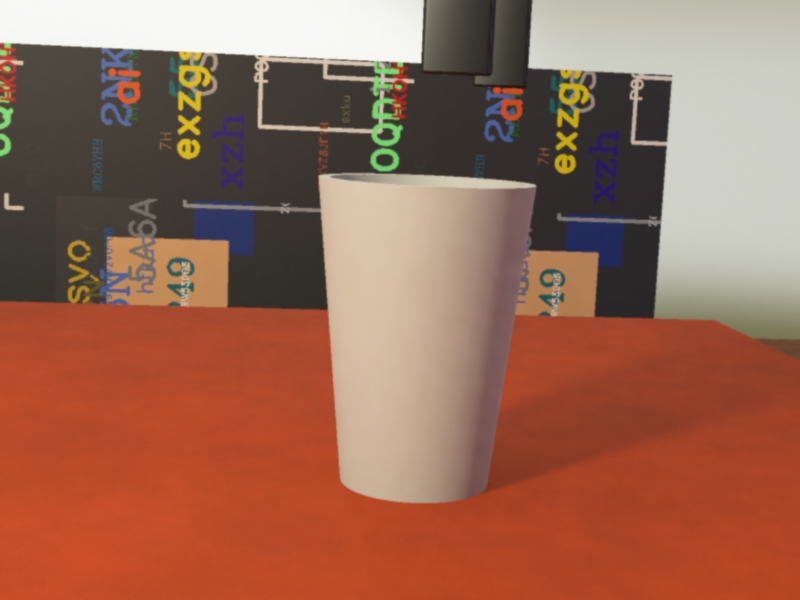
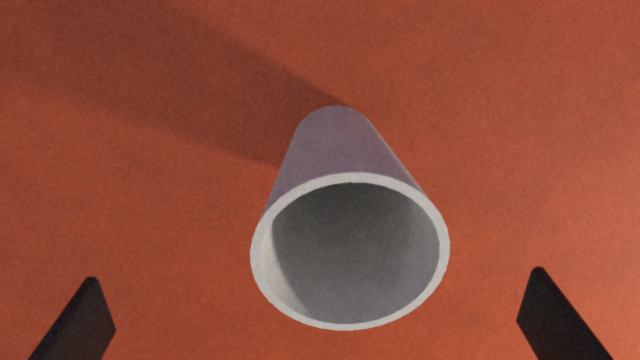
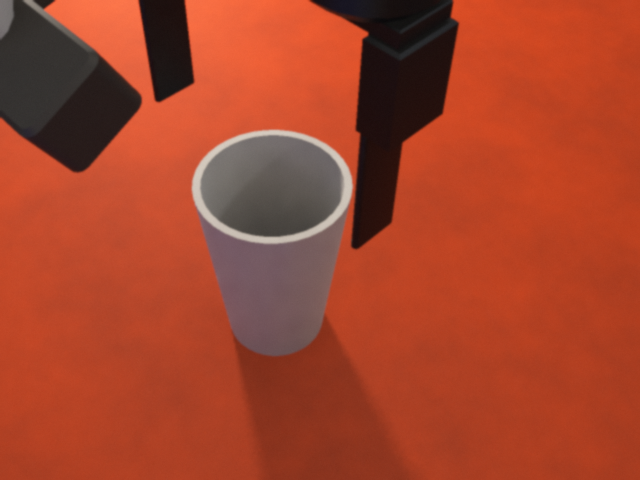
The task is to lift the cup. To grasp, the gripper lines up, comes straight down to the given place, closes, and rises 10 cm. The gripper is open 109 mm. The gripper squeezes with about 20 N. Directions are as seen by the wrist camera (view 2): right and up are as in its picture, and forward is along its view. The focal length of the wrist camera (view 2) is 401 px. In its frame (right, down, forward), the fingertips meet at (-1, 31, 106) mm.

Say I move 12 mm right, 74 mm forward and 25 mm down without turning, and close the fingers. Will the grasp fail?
Yes.
